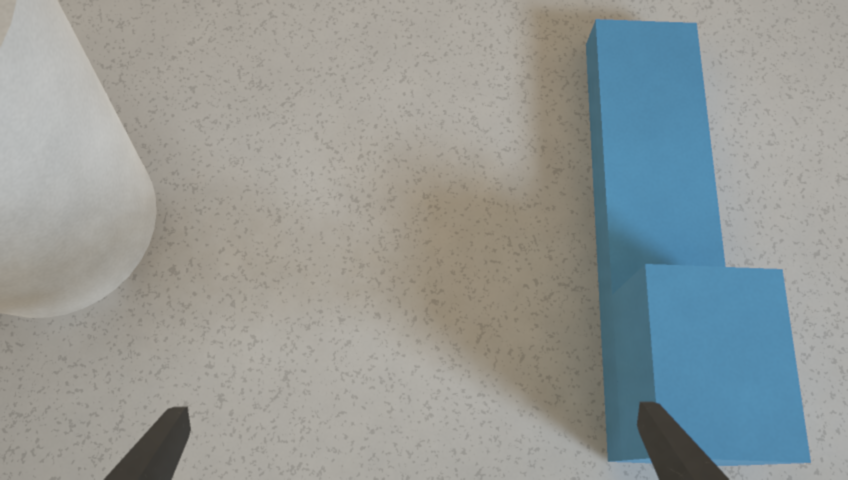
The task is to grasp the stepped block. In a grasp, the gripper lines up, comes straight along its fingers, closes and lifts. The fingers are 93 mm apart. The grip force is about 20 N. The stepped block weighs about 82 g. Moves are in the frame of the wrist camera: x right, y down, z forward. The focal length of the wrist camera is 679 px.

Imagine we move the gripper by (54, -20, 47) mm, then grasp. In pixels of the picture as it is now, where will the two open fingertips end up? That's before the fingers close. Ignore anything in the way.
(443, 299) and (778, 296)

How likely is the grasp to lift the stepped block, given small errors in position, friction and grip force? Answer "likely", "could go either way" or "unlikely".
likely

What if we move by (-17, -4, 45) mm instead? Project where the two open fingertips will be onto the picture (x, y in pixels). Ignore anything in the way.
(185, 359) and (525, 356)

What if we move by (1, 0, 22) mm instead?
(226, 393) and (614, 390)
